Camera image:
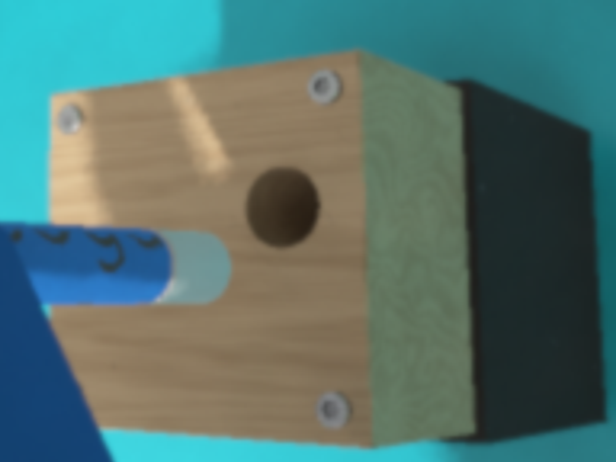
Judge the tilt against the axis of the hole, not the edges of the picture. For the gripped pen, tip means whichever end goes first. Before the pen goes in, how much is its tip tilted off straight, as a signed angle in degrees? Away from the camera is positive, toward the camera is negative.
-6°
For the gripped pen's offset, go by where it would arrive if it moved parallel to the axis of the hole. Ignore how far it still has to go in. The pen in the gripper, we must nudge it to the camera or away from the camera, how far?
Away from the camera, 5.7 mm.
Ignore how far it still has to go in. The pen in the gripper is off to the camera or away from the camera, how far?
To the camera, 5.7 mm.
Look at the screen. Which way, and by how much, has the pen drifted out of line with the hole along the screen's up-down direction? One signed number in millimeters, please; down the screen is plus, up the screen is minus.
+10.2 mm
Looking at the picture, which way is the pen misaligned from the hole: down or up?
Down
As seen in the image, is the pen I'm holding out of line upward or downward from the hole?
downward
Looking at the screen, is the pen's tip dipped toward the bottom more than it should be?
No
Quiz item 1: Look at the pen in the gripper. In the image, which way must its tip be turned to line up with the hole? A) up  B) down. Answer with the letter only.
B
